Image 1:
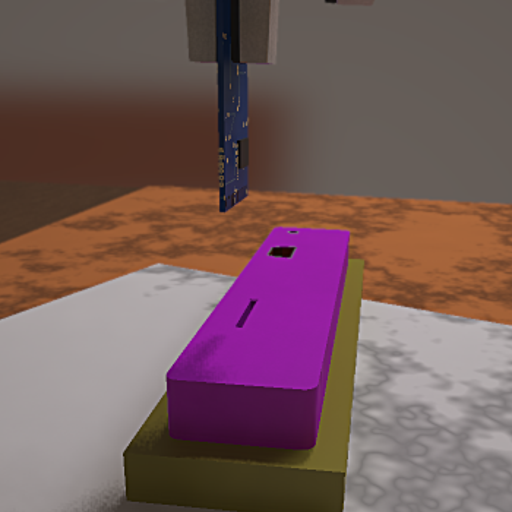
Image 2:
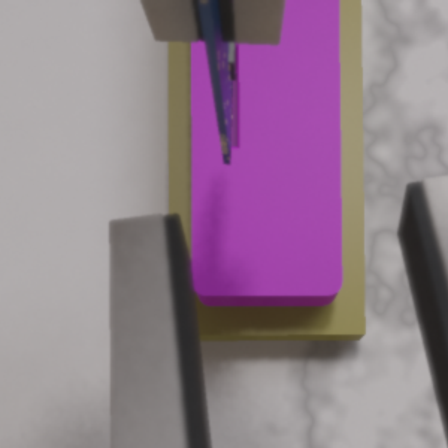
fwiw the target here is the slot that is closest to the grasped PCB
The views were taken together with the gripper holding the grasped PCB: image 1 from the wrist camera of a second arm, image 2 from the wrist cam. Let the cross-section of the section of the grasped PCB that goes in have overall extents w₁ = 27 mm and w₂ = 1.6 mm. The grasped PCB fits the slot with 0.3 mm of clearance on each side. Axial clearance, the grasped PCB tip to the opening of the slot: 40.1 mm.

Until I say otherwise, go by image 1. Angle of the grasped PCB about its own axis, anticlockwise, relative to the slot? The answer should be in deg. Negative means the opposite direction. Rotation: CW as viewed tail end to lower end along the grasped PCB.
-2
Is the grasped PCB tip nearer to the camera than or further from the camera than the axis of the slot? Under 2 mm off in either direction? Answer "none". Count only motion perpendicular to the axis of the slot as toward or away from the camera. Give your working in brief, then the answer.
Image 1: lower end at (234, 204), slot at (246, 312)
Image 2: lower end at (228, 103), slot at (233, 96)
Let g be the gap along the axis, d the offset away from image 1's camera, and s the offset to the right in image 1
s ≈ -3.4 mm
In image 1 it looks 31.3 mm out along the axis: 0.94 g + 0.34 d = 31.3
In image 2 it looks -1.4 mm out along the axis: 0.4 g + 0.91 d + 0.11 s = -1.4
Solving: g = 40.1 mm, d = -18.7 mm
Answer: nearer
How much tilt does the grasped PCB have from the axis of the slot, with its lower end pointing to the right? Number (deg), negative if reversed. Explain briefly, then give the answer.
Lower end at (234, 204)
30 mm back along its center line: (233, 95)
If it were straight, that would be at (233, 95)
The difference has a component of 0.0 px to the left
At about 3.66 px/mm, that's 0.0 / 3.66 = 0.0 mm
Its tail end leans asin(0.0 / 30) = 0° that way
Answer: 0
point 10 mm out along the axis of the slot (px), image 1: (246, 283)
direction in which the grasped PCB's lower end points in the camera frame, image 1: [-0.03, 0.95, 0.32]
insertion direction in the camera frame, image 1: [-0.03, 0.95, 0.32]
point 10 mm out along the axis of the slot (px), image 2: (231, 79)
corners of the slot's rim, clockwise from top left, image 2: (229, 46), (236, 46), (237, 146), (229, 146)
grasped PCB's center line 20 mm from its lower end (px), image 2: (223, 59)
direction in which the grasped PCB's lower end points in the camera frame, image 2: [-0.03, 0.03, 1.00]
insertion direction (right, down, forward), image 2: [-0.03, 0.03, 1.00]
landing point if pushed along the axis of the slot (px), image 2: (235, 166)
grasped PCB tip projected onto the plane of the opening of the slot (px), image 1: (235, 332)
